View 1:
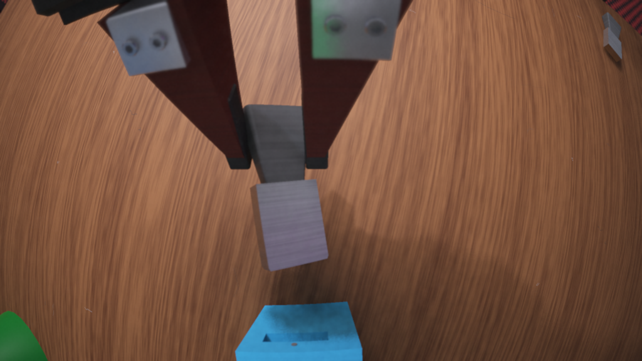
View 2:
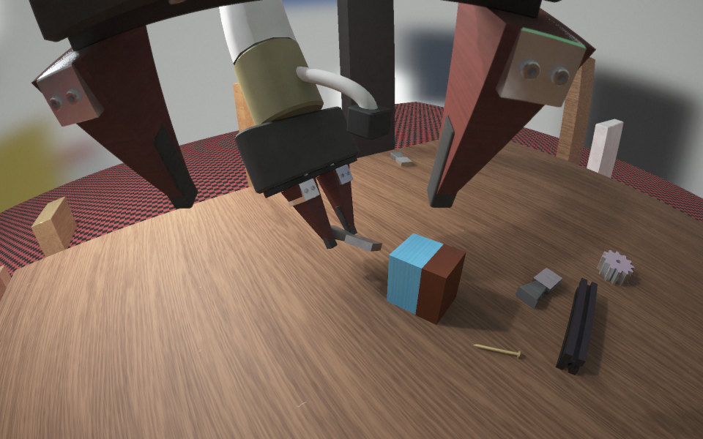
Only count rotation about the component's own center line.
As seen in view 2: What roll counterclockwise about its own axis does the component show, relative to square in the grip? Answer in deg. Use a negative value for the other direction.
-30
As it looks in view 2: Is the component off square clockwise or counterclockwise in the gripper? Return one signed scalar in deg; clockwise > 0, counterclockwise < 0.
30
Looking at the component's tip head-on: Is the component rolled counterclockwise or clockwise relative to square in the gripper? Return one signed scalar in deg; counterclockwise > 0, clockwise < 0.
-30
